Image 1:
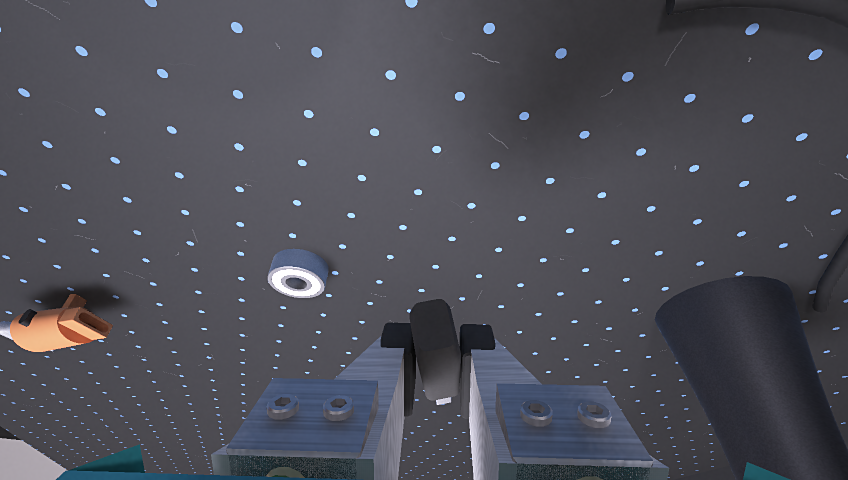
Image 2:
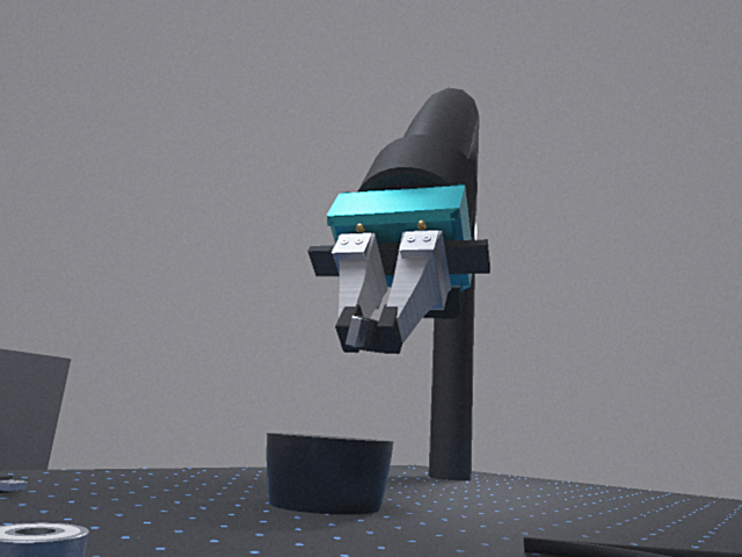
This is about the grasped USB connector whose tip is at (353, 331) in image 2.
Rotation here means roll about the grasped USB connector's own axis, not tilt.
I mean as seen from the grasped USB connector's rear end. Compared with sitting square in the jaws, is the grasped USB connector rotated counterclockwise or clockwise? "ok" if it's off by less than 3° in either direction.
Counterclockwise
